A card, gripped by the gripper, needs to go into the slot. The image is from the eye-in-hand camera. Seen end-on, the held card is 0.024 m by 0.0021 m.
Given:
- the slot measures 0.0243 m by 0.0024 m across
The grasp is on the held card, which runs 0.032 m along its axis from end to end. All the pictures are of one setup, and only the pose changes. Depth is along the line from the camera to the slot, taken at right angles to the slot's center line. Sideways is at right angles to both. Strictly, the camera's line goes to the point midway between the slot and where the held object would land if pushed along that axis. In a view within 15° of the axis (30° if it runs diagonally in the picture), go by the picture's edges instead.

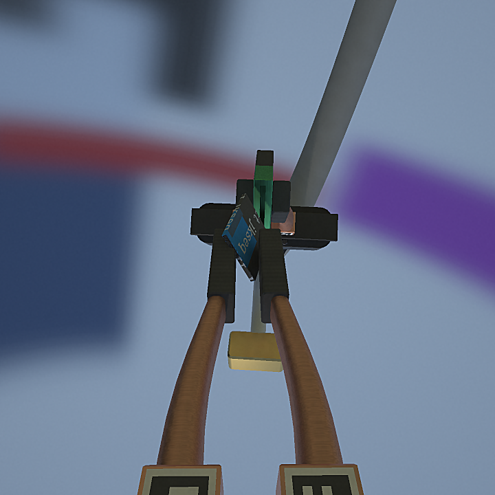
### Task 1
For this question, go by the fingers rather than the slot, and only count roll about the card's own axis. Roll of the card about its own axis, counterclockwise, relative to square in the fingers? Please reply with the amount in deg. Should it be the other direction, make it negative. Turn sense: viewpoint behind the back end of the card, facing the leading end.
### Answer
28

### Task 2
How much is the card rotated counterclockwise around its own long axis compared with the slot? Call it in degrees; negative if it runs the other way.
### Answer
28

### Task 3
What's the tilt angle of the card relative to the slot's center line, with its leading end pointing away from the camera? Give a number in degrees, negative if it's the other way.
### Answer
0

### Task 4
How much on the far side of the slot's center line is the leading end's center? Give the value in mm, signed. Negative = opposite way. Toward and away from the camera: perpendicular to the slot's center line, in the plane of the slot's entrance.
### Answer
0.3
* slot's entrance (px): (262, 208)

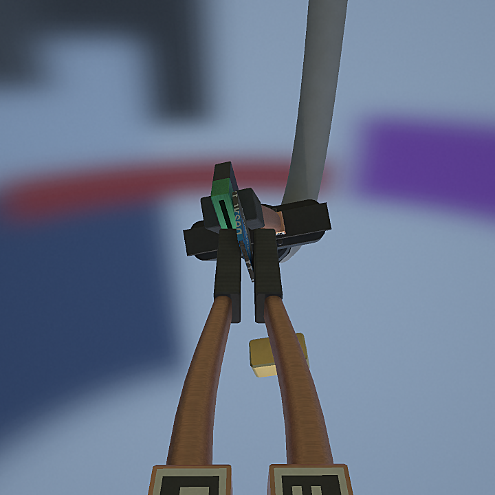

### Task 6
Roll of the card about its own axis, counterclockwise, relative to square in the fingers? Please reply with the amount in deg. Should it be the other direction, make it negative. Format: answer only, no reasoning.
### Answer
13

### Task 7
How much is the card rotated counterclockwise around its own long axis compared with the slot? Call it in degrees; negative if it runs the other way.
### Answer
0

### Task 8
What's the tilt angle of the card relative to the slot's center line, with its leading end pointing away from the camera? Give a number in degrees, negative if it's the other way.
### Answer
-4

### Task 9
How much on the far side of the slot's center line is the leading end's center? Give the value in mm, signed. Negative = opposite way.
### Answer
-6.5
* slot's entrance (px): (228, 222)

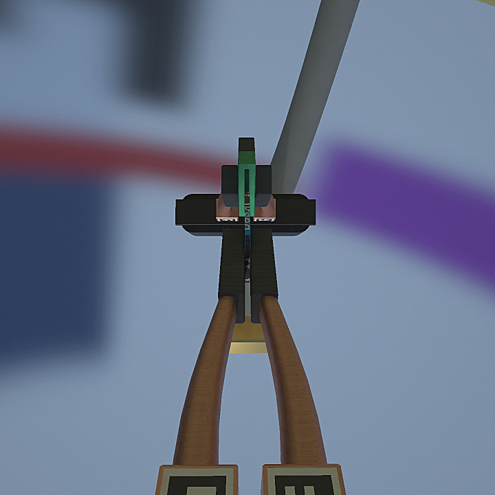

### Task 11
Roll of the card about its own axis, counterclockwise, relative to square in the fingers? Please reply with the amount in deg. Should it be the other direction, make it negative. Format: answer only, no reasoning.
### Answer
0

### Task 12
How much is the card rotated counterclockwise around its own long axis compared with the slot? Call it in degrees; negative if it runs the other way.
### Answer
0

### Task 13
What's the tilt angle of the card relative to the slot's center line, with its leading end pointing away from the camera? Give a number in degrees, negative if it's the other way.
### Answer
0

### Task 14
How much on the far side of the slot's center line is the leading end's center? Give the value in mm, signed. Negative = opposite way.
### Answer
0.0
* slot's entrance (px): (246, 191)

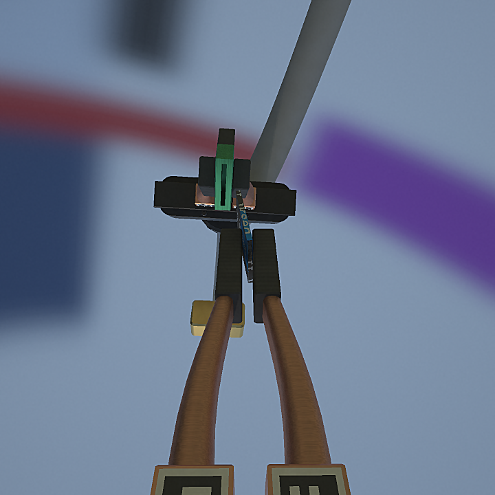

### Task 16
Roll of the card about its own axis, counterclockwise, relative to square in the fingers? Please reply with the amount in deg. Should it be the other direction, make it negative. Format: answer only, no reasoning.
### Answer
1

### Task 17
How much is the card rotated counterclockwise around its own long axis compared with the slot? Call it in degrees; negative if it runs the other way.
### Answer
6

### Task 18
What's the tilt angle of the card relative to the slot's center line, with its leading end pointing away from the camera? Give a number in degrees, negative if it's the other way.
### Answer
0
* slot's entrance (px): (223, 185)

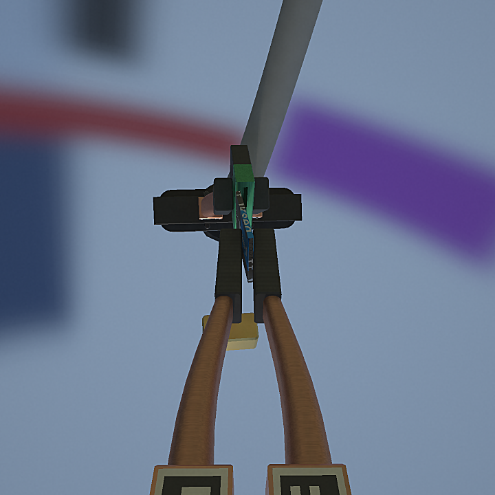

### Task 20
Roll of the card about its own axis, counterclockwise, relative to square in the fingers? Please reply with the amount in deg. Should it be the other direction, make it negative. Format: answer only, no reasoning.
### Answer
0

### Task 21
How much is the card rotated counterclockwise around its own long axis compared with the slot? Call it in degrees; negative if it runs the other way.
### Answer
2

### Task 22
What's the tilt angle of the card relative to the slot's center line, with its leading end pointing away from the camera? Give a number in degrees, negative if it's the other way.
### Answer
2

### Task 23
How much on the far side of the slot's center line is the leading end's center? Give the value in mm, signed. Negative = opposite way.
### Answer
-0.9
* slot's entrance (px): (243, 209)

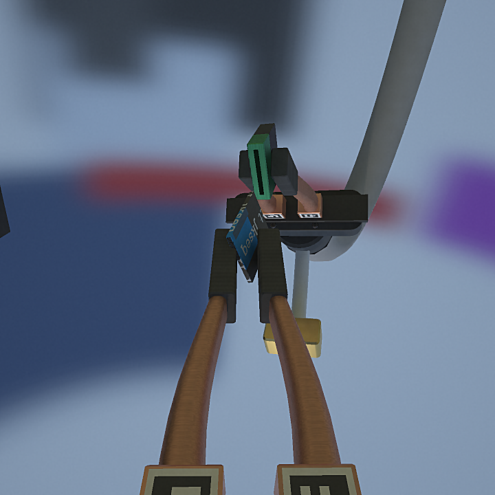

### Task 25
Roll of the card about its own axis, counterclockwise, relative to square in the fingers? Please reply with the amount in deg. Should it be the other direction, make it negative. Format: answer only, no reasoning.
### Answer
21

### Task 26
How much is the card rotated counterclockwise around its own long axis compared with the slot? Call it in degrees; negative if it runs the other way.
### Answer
11

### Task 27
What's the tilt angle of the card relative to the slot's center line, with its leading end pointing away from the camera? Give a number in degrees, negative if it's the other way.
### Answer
-7

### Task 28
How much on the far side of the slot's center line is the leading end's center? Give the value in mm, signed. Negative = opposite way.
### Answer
4.0
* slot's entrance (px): (258, 173)

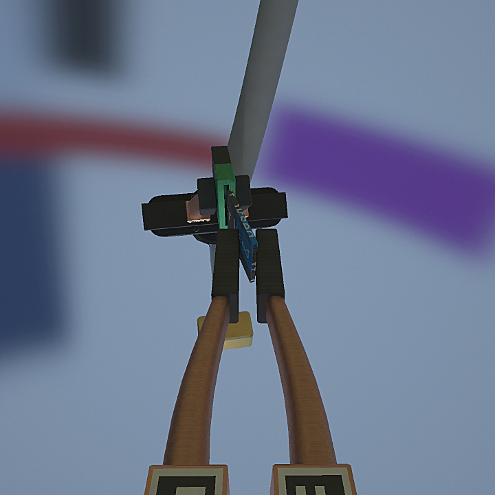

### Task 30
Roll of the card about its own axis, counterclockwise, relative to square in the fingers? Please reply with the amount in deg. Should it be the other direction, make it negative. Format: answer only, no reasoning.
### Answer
-2

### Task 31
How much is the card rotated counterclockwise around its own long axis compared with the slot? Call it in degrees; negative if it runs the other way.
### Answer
0

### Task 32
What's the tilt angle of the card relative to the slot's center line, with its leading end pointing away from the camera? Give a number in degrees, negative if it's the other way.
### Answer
-7

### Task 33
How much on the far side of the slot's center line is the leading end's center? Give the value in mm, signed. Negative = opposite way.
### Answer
-6.4
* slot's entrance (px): (227, 206)
